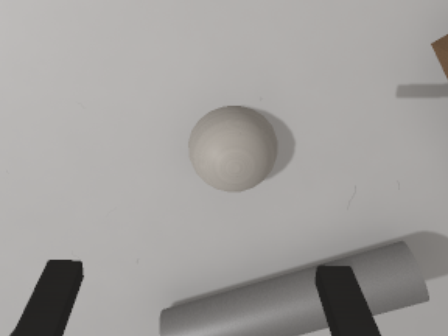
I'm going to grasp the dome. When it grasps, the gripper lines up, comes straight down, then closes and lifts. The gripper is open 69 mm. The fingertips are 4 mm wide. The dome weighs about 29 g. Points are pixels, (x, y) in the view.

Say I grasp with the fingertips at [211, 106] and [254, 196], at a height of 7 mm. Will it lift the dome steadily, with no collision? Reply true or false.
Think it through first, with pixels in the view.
Way in: clear.
The fingers overlap it by 22 mm from their tips.
Width at the pads: 54 mm
Once gripped, the pads press on it about 15° from head-on.
Weight: about 29 g
Center of mass: [233, 154], 1 mm horizontally from the middle of where it's gripped
The pads can hold that.
Answer: true
